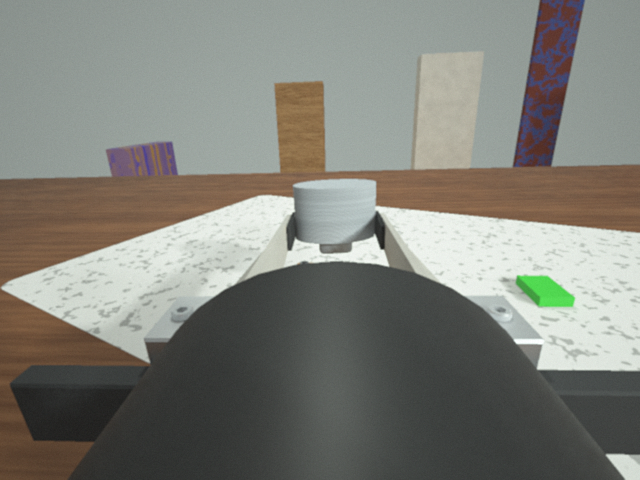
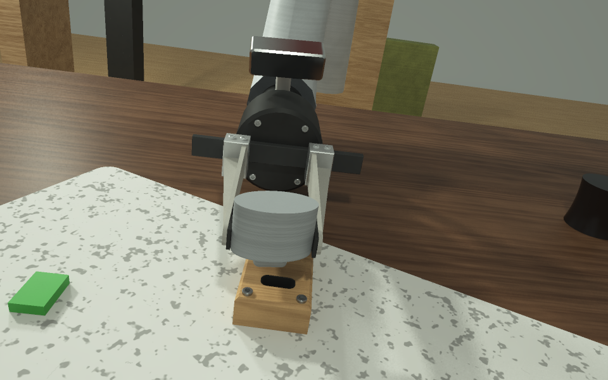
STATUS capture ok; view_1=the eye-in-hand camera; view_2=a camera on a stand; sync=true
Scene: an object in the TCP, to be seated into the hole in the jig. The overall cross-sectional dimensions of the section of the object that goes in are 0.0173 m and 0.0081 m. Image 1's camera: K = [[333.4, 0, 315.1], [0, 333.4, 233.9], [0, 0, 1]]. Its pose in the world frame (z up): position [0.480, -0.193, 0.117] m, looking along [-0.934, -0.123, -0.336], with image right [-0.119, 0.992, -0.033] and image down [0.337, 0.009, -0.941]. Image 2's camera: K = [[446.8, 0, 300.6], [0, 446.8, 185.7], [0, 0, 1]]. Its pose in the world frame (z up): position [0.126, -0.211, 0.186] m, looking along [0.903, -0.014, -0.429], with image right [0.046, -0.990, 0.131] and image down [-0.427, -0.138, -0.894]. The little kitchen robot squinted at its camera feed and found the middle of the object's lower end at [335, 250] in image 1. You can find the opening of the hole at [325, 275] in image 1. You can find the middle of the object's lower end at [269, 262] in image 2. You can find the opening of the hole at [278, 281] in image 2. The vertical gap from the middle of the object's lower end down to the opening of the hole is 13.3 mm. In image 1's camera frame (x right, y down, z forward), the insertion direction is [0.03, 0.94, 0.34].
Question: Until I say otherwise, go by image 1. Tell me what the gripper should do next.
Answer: Twist the object 11.5° clockwise, as seen from its back end. Move the object 6 mm left and 2 mm towards the camera. Then push it straight in.
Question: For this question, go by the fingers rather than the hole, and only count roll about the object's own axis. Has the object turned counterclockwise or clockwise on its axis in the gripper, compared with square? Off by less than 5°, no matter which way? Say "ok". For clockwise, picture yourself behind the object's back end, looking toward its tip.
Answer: counterclockwise
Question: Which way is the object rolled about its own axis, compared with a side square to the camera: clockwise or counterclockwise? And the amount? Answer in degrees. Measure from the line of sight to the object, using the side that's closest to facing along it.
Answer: counterclockwise, 7.6°
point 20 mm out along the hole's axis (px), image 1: [324, 240]
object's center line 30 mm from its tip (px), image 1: [334, 195]
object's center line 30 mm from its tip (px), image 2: [275, 212]
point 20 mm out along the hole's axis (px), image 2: [282, 250]
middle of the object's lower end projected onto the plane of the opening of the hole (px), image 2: [267, 283]
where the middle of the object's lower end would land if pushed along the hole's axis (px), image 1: [335, 273]
